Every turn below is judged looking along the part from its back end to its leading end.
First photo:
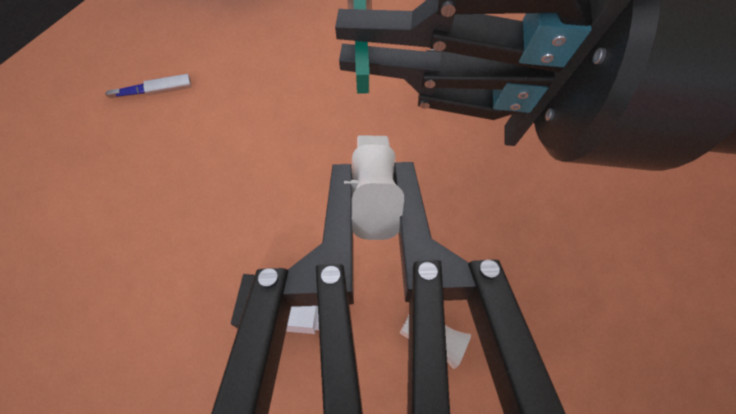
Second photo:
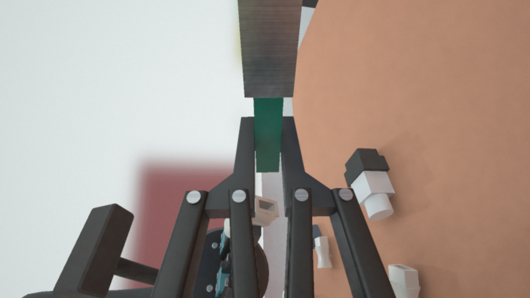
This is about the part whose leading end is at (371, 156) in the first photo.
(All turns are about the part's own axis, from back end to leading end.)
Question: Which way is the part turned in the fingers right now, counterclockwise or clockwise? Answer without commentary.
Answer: Clockwise
